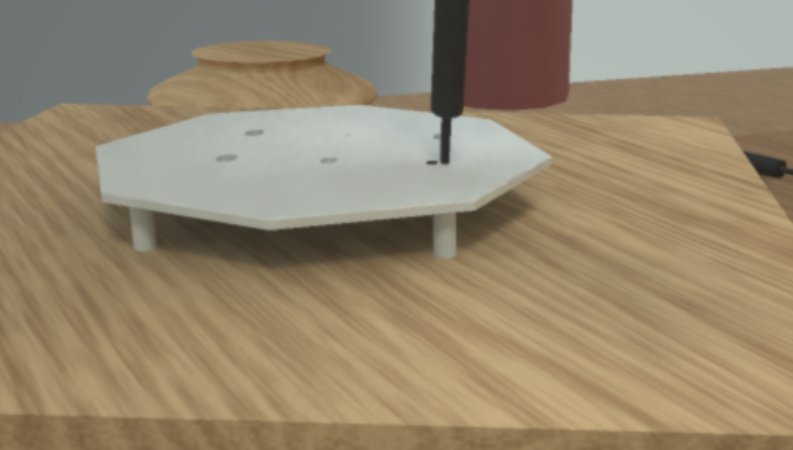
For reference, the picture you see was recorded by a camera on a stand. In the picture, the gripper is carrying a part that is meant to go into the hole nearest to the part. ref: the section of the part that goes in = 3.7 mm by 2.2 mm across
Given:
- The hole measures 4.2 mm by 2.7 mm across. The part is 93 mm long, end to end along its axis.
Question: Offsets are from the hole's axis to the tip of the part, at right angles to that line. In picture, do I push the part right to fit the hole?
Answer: No

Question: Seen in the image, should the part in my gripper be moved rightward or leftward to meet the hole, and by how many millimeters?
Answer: Leftward, 3 mm

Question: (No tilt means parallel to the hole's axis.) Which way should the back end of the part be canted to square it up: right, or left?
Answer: It should be canted left.

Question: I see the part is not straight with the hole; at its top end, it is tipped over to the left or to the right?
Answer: It is tipped to the right.

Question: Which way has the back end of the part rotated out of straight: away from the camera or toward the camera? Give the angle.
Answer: Toward the camera, 18°

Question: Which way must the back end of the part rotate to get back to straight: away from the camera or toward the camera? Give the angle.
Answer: Away from the camera, 18°
